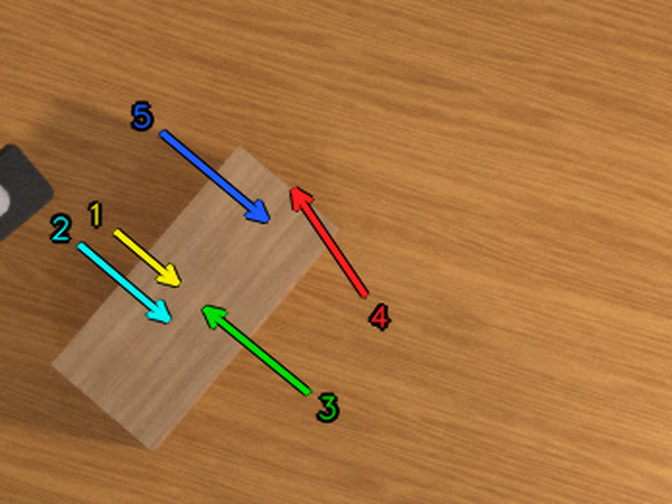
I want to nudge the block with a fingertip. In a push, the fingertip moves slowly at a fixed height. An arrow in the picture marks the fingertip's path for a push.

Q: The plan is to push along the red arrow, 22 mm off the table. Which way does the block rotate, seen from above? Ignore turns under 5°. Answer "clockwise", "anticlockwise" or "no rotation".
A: anticlockwise
